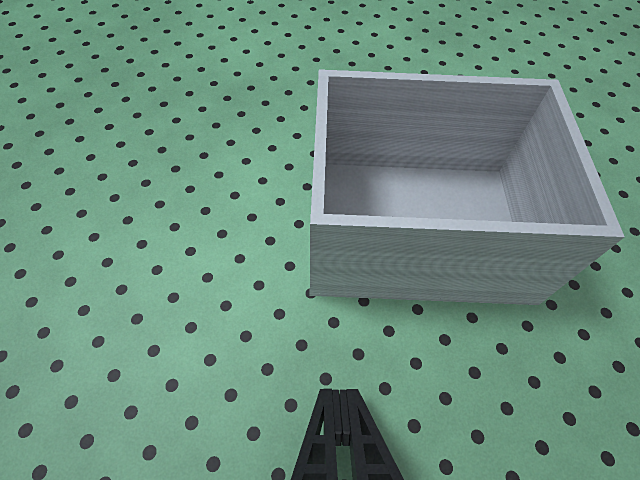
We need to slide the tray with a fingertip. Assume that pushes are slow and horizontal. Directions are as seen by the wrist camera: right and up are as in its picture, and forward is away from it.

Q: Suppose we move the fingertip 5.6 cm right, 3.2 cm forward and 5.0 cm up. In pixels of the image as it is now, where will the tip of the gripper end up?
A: [465, 250]

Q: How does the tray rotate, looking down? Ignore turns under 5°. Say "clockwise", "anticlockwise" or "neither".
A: anticlockwise
